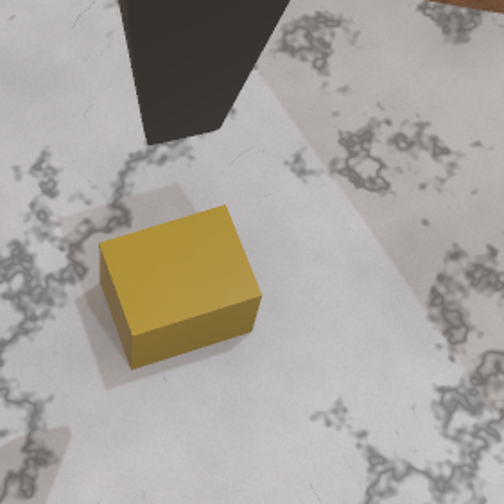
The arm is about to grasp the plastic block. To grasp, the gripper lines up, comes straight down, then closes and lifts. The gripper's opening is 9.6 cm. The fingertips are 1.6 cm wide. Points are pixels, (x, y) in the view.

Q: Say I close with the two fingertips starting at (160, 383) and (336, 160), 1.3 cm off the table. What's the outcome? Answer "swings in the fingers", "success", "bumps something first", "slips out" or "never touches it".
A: slips out
